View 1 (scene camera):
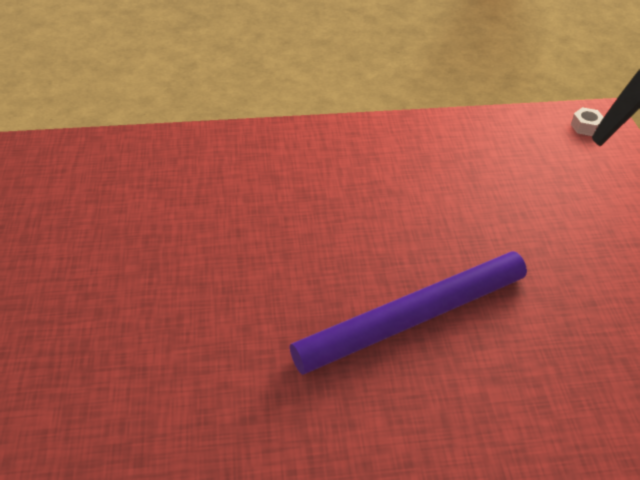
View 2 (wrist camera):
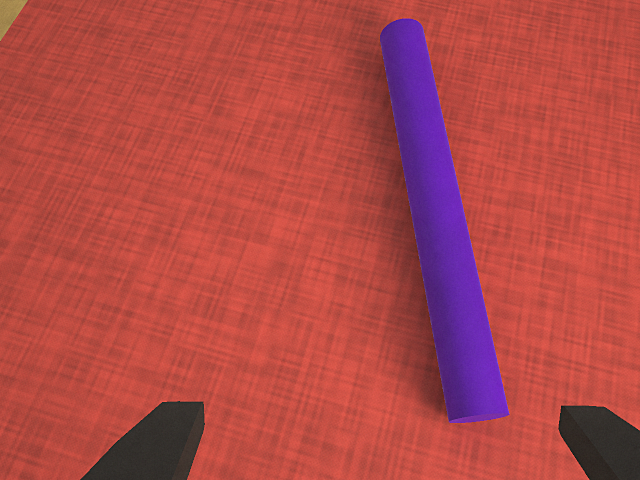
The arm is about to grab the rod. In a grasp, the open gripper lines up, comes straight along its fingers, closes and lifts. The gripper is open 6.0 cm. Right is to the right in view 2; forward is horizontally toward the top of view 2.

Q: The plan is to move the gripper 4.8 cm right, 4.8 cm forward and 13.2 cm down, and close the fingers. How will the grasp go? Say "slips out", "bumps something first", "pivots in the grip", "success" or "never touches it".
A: success

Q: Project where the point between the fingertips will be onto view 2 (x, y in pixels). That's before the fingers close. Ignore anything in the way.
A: (462, 339)

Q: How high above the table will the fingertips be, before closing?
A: 1.0 cm
